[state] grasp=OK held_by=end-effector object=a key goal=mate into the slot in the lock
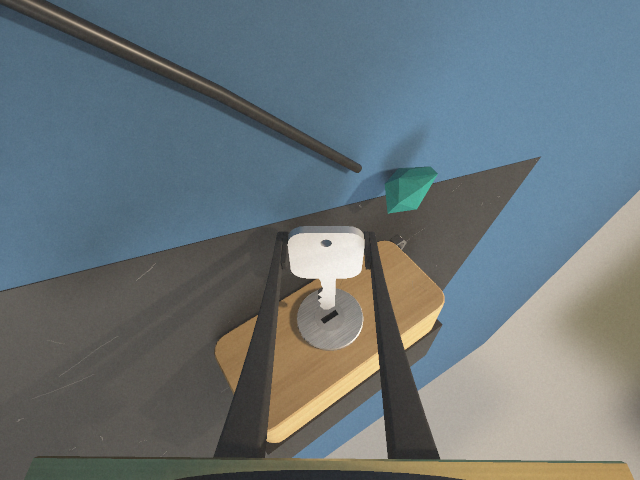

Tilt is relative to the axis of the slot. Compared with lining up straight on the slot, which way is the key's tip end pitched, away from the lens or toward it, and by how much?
Toward the lens, 4°

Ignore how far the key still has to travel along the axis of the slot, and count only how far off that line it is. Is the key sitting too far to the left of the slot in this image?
Yes

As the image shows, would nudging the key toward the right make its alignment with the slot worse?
No

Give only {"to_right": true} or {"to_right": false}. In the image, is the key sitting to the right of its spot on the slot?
{"to_right": false}

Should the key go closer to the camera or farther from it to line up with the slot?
Closer

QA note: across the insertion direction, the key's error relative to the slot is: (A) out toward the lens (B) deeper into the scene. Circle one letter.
B

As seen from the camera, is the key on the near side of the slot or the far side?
far

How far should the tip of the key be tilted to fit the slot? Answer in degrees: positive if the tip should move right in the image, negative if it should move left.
+2°

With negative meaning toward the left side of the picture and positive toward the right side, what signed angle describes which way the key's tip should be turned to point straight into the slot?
+2°

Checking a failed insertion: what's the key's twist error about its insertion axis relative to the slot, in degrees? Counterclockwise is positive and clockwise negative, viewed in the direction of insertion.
-35°

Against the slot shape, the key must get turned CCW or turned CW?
CCW
